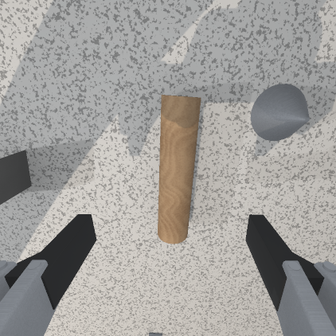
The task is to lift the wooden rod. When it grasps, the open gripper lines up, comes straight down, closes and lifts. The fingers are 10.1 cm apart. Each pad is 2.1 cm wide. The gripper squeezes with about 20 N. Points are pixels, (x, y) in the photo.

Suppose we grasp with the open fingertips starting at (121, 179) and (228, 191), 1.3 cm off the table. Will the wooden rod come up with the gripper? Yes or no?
Yes
